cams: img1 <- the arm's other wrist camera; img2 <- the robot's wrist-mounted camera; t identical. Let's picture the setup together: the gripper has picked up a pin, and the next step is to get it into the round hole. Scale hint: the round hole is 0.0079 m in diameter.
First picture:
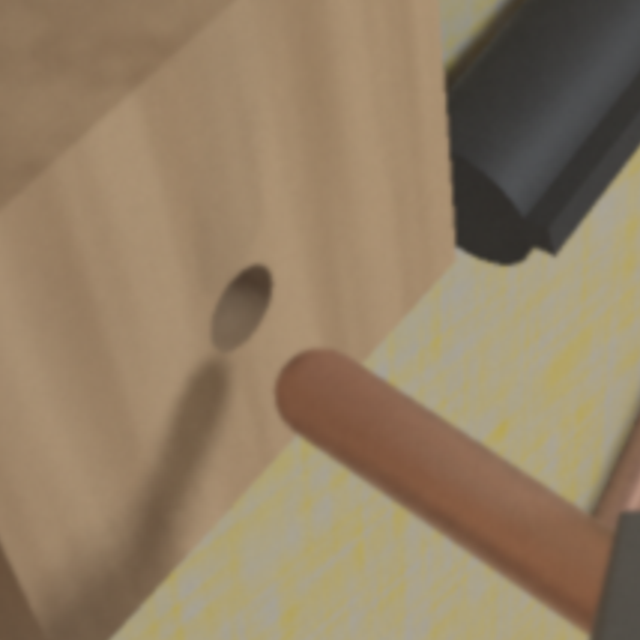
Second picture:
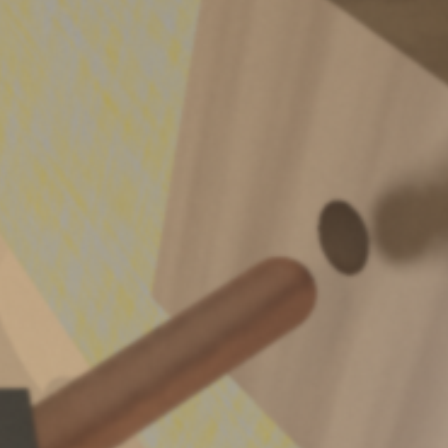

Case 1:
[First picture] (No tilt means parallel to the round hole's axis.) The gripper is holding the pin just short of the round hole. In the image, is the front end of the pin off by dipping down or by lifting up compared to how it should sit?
up
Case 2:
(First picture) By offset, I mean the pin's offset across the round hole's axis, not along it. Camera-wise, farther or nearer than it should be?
Nearer
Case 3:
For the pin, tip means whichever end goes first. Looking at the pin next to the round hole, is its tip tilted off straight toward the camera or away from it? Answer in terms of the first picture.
Its tip is tilted off away from the camera.
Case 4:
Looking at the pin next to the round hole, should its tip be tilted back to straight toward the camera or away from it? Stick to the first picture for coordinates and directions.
Its tip should be tilted back toward the camera.
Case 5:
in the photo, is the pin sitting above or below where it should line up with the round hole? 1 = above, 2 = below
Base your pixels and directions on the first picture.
2
